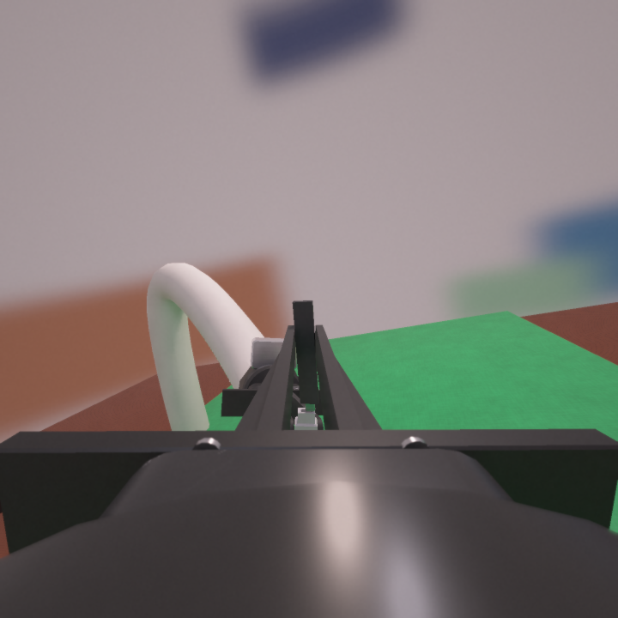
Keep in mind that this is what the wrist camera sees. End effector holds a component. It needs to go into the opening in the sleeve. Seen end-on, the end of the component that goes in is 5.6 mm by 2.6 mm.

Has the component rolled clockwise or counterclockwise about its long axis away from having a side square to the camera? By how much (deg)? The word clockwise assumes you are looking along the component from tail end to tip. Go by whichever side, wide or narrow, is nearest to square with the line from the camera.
Hard to tell from this view: probably between 36.0° clockwise and 11.0° counterclockwise. A closer look or another angle would help.
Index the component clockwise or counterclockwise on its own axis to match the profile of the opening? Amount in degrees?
Can't tell exactly from this view: probably between 28.0° clockwise and 19.0° counterclockwise. I'd look again from closer, or from another side.
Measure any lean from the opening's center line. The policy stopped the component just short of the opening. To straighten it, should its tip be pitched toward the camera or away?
Its tip should be pitched toward the camera.
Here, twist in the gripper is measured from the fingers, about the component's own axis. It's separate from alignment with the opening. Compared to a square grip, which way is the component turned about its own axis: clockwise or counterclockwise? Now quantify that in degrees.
Hard to tell from this view: somewhere between 19.0° clockwise and 28.0° counterclockwise. I'd look again from closer, or from another side.
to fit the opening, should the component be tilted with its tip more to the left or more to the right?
left
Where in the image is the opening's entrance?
(306, 410)
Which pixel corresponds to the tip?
(310, 410)
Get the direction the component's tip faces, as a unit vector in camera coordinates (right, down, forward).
[0.07, 0.97, 0.23]
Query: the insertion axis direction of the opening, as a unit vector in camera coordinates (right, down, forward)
[-0.04, 0.99, 0.15]
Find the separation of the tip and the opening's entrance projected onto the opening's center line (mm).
0.4 mm
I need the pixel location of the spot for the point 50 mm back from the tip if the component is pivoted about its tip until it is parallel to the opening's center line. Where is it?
(313, 323)
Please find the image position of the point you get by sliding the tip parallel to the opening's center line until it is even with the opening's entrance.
(310, 411)
